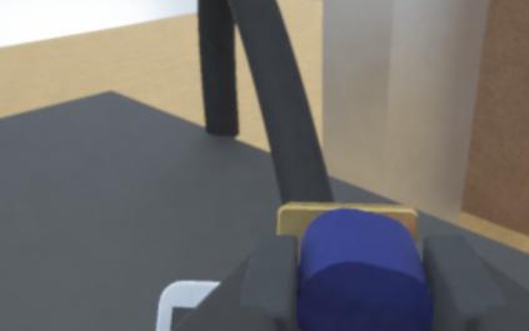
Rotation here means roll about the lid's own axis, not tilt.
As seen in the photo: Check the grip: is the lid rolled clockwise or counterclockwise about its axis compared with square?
clockwise

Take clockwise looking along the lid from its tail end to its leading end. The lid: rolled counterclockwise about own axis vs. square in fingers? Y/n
no
